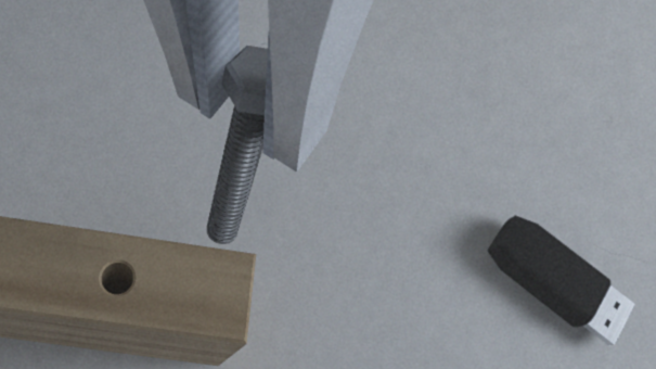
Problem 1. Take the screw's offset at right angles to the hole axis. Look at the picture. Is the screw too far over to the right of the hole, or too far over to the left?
right

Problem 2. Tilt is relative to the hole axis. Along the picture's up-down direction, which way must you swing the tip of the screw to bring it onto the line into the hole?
Upward

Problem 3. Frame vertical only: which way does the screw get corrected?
Toward the bottom
